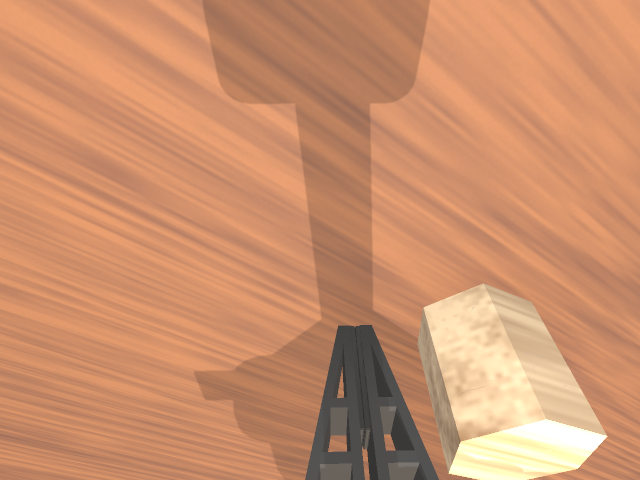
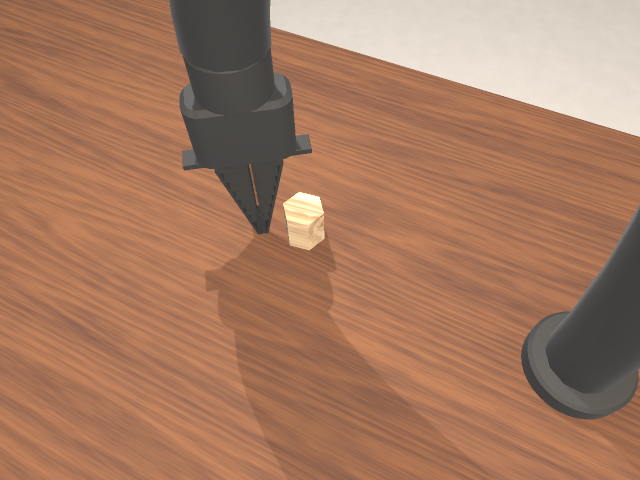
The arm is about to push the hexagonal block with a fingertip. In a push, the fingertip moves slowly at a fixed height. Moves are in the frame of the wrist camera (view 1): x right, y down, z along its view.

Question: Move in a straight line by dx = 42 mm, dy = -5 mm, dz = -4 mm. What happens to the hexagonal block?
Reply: It slides, and turns clockwise by about 30° (seen from above).

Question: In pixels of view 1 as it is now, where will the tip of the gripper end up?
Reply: (488, 322)

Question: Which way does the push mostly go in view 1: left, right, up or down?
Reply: right

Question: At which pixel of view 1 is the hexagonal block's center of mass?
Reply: (493, 380)

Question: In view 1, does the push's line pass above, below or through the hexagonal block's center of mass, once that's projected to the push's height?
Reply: Above it

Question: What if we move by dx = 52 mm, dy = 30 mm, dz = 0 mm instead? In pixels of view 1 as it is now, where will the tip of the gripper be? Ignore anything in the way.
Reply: (514, 429)

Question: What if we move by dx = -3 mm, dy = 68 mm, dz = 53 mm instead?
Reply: (337, 456)

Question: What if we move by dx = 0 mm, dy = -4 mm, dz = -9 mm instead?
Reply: (356, 330)

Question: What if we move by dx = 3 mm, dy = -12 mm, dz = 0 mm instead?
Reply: (362, 299)

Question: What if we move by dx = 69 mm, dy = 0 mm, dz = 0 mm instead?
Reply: (564, 336)

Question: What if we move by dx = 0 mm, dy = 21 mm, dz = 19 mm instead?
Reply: (349, 380)
